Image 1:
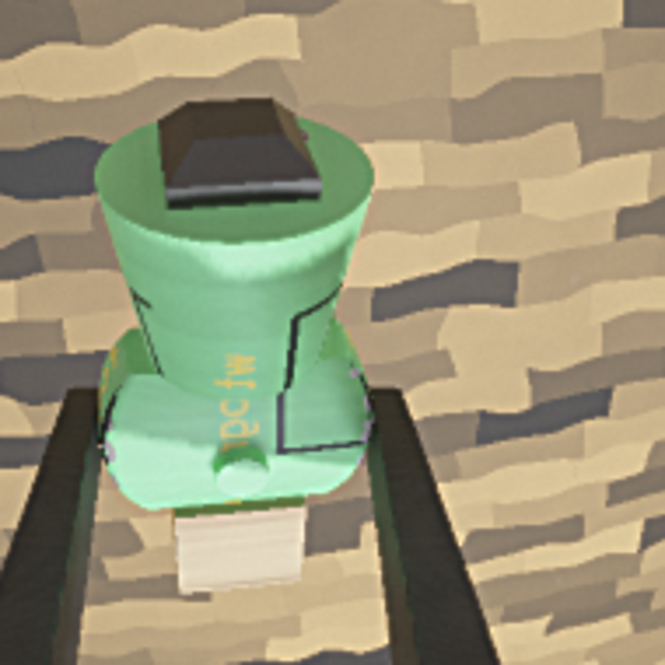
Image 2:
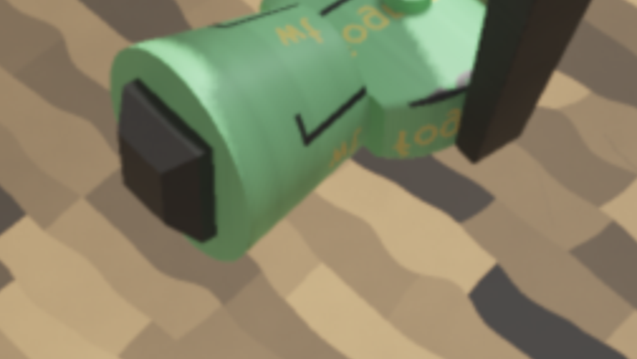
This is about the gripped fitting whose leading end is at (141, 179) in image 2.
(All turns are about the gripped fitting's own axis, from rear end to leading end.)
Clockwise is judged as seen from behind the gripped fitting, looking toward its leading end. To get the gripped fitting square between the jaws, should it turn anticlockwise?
yes
